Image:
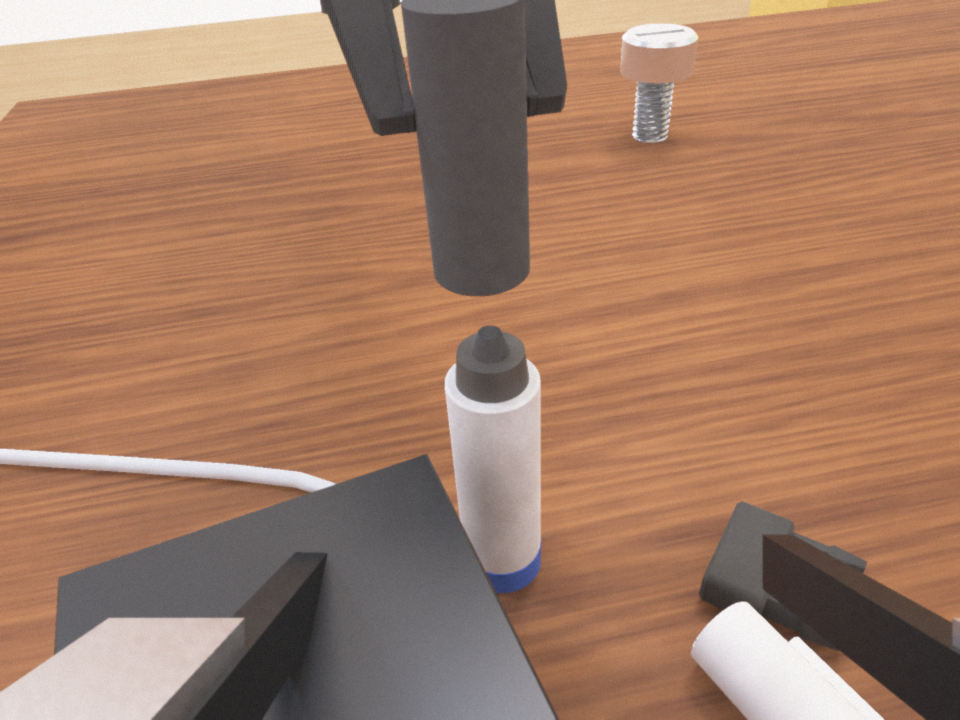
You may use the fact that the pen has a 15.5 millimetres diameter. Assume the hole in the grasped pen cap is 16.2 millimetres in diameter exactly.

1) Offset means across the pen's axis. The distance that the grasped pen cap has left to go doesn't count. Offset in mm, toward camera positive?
-4 mm
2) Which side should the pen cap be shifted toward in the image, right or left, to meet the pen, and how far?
Right, 1 mm
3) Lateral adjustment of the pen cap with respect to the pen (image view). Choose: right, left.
Right
